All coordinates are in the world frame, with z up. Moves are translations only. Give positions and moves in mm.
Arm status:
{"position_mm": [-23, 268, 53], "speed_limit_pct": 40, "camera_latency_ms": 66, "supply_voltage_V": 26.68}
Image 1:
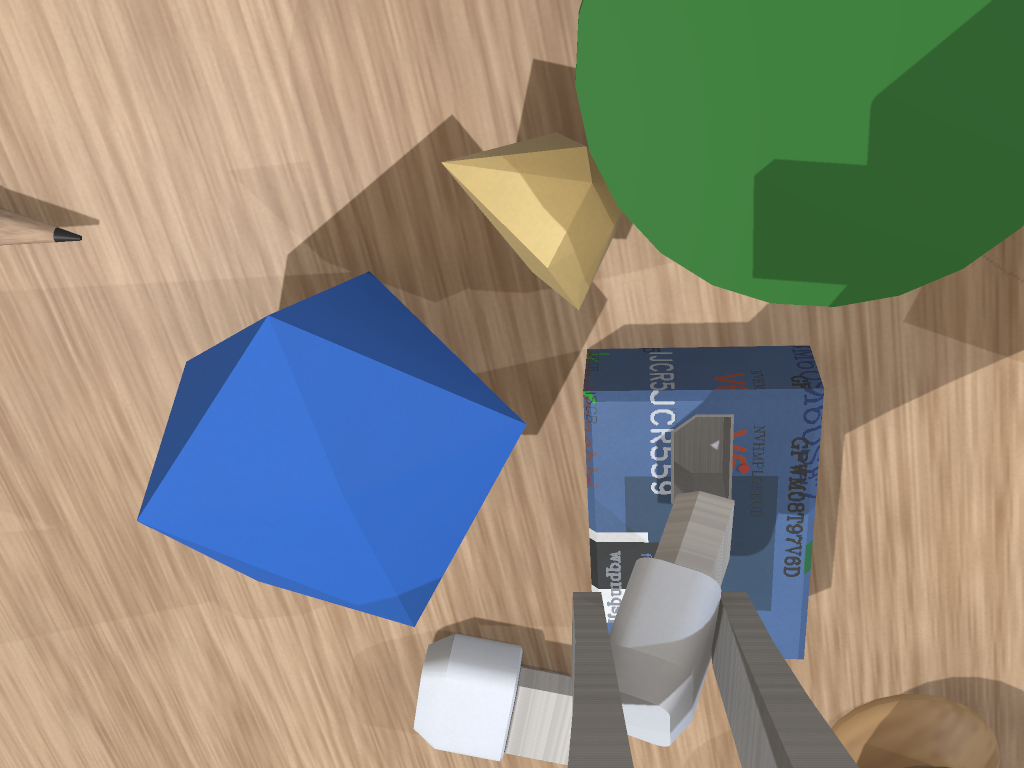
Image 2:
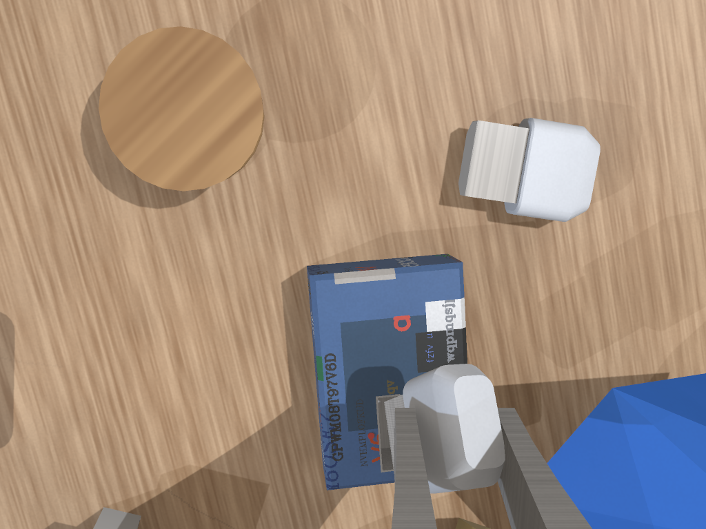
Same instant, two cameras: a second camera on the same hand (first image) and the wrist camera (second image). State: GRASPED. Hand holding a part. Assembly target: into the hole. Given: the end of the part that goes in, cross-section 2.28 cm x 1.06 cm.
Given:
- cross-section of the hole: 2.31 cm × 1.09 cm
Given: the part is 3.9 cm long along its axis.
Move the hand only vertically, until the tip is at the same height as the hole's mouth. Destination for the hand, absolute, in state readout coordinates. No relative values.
[-23, 268, 39]

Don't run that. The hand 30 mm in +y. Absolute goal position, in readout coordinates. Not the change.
[-23, 298, 53]
